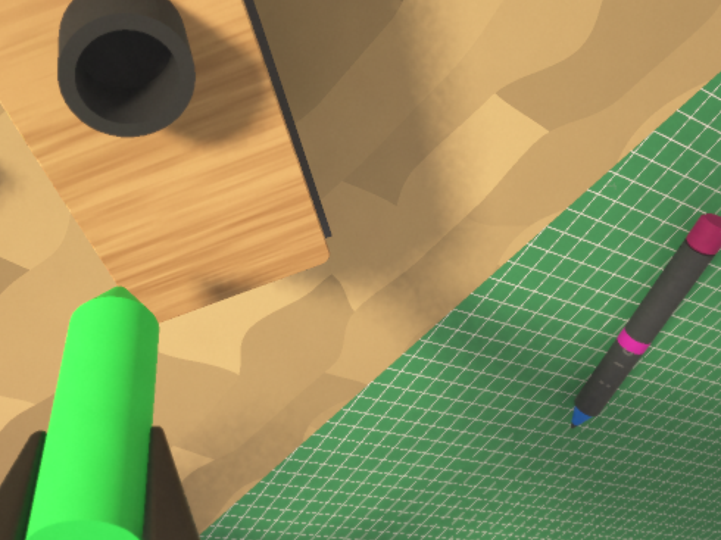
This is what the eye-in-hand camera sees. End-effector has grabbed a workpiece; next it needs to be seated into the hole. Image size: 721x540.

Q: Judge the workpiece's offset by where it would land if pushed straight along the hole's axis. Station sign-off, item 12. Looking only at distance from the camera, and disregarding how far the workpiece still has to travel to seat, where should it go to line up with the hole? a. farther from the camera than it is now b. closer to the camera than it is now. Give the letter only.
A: b
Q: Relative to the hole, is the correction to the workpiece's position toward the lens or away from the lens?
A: Toward the lens
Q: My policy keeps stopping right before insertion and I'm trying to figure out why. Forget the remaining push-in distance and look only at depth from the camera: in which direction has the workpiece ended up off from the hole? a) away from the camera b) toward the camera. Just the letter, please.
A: a
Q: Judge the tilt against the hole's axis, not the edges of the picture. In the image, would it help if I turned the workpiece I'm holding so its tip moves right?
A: No
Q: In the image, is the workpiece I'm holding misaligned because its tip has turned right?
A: Yes
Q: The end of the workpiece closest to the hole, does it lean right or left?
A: It leans right.
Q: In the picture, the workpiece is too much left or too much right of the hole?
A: Too much left
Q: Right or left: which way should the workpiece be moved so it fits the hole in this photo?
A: right
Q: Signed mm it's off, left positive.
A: 4 mm
